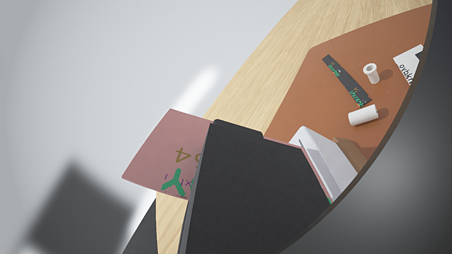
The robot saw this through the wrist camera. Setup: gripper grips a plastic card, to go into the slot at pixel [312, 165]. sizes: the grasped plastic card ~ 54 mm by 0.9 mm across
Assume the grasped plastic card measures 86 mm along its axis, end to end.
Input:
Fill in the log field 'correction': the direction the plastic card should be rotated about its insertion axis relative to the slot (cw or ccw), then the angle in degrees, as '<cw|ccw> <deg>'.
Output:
cw 2.1
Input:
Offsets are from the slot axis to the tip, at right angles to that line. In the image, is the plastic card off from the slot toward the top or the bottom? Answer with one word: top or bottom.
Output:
bottom
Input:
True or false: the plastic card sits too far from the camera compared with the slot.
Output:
False
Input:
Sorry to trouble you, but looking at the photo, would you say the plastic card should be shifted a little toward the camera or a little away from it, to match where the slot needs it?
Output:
away
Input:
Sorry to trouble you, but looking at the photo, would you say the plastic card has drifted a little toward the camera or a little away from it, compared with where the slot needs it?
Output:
toward
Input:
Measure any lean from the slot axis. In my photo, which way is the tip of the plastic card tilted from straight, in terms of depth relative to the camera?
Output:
Toward the camera
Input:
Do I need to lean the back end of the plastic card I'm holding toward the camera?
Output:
Yes.
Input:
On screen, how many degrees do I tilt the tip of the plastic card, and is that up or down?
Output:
6.7°, down
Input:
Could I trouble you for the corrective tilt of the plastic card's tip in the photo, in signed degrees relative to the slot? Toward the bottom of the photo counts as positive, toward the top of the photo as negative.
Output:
+6.7°
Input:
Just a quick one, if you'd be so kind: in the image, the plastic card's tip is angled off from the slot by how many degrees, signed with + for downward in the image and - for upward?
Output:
-6.7°
